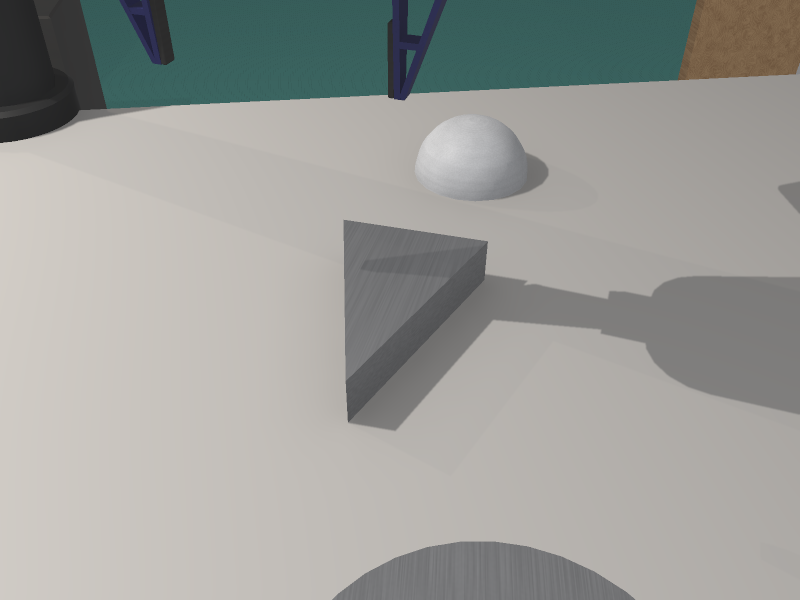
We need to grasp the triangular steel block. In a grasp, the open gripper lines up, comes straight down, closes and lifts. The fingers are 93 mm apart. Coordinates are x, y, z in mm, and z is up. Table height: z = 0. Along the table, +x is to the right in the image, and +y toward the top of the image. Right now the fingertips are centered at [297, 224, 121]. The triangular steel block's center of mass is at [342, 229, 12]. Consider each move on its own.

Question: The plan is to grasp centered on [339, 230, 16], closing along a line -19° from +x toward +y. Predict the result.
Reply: It's held firmly, and lifts cleanly.

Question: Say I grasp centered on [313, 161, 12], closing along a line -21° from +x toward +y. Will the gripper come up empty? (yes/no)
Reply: yes

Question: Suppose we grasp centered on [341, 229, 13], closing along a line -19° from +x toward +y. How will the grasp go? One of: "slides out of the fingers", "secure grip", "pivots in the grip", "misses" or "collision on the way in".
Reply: secure grip

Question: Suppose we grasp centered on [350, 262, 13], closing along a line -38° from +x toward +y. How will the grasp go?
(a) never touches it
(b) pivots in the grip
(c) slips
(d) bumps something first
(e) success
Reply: c

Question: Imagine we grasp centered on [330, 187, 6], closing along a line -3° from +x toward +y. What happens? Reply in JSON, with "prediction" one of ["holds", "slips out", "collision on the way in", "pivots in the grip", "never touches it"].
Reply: {"prediction": "pivots in the grip"}

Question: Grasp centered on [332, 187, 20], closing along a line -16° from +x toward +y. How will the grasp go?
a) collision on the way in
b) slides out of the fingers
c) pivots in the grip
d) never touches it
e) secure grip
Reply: c

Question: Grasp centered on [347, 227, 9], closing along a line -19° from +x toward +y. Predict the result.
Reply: It's held firmly, and lifts cleanly.

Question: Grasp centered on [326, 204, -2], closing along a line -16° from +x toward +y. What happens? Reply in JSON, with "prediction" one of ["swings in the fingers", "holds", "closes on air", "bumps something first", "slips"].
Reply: {"prediction": "bumps something first"}

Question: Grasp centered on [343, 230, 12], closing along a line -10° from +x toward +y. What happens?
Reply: It's held firmly, and lifts cleanly.

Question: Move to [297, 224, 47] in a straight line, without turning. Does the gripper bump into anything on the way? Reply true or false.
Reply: false
